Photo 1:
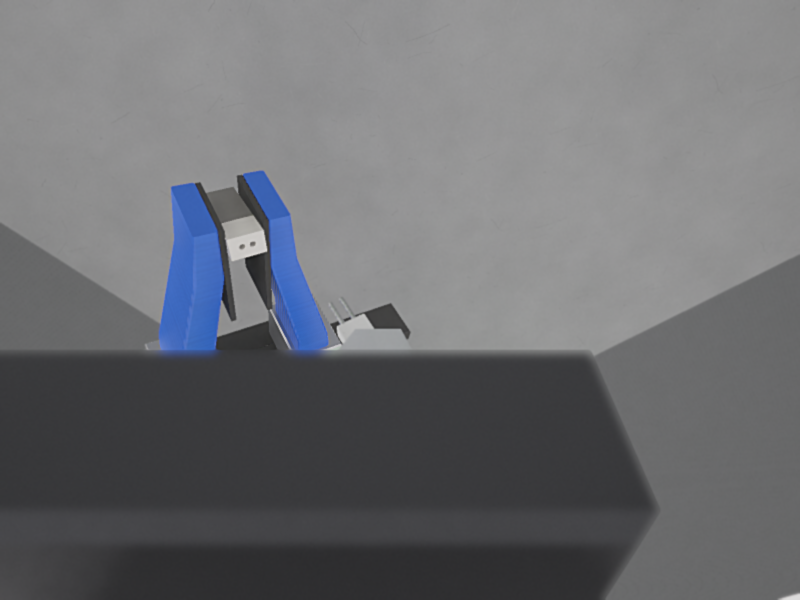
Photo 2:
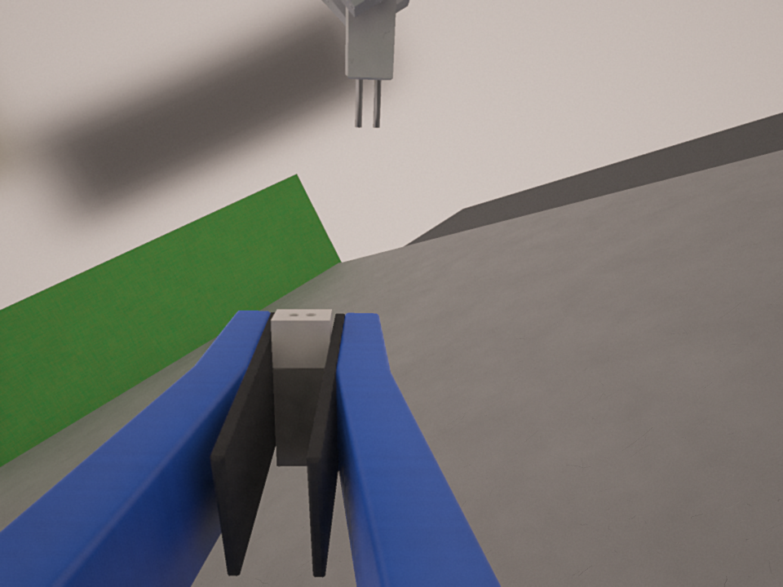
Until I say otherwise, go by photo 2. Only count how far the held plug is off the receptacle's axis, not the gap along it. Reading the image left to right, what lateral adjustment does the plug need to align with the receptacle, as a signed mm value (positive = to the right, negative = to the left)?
-9.7 mm

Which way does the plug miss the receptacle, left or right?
right

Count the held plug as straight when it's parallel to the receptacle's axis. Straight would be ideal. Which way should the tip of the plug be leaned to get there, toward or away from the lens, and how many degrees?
Toward the lens, 12°
